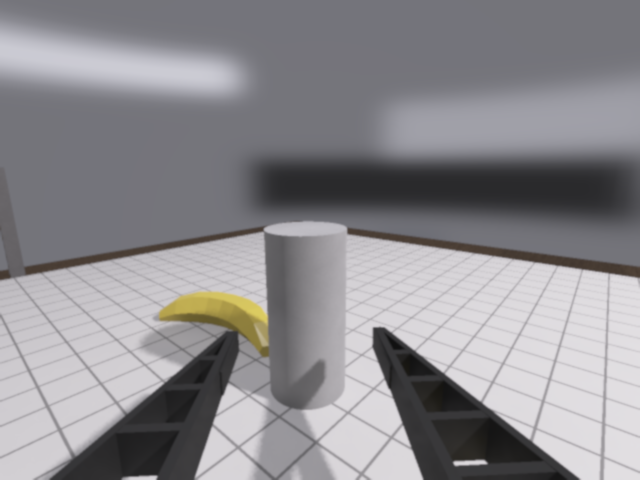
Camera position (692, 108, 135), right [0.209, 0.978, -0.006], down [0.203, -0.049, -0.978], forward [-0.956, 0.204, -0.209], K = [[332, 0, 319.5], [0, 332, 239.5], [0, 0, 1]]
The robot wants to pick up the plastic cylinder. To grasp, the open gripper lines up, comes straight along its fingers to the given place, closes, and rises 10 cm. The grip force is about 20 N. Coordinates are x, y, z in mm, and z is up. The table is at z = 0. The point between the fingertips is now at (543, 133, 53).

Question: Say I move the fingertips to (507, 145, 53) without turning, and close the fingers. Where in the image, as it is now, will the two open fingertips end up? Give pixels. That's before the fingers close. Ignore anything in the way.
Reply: (261, 307) and (369, 304)

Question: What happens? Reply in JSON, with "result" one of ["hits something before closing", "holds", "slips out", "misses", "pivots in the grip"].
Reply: {"result": "holds"}
